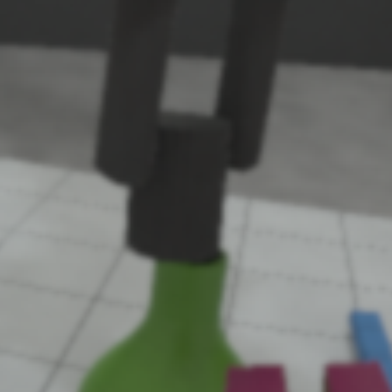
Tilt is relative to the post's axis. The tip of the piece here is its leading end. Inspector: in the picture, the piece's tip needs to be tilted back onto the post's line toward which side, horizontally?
Left
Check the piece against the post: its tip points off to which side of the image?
Right
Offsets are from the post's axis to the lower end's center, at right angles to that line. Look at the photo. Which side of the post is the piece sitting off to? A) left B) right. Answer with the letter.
A
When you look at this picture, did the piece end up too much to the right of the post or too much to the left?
left
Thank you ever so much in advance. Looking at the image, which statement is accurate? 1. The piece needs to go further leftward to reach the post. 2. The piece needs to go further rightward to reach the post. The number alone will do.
2
